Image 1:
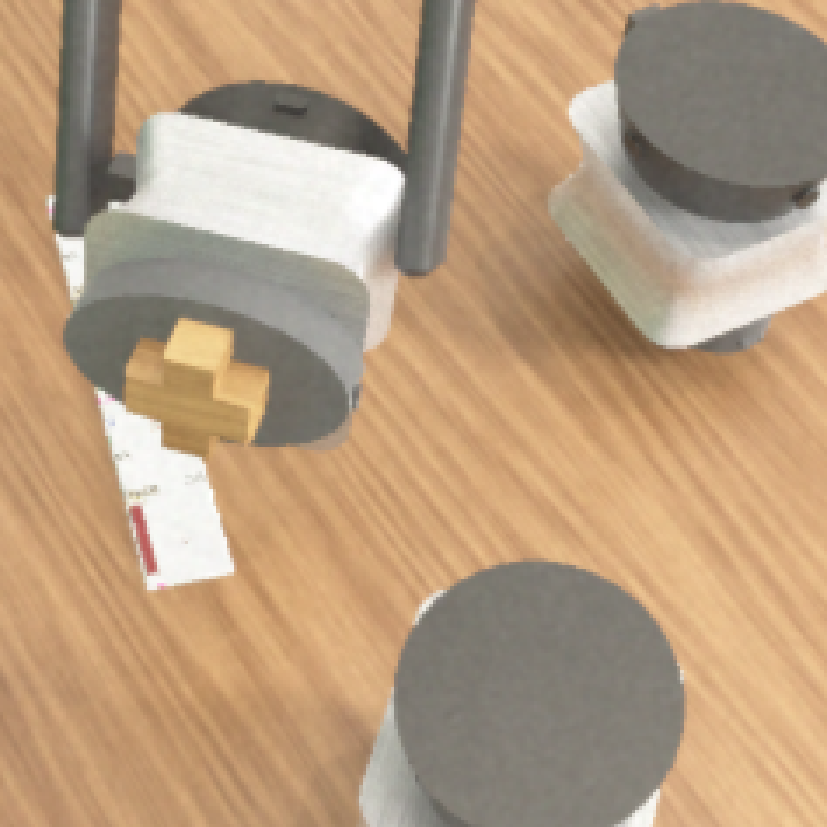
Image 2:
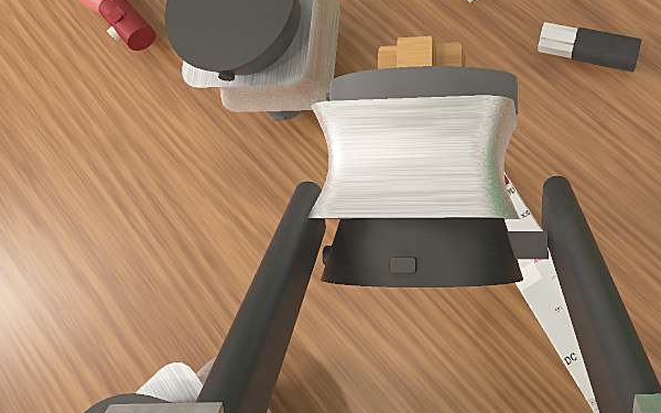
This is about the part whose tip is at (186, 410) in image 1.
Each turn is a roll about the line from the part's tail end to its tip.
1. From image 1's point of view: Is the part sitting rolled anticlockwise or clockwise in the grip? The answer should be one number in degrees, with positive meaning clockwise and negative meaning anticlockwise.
8.6
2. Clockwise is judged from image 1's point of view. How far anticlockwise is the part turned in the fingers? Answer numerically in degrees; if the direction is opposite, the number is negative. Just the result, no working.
-8.6
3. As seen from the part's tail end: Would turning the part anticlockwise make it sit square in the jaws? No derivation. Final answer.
no
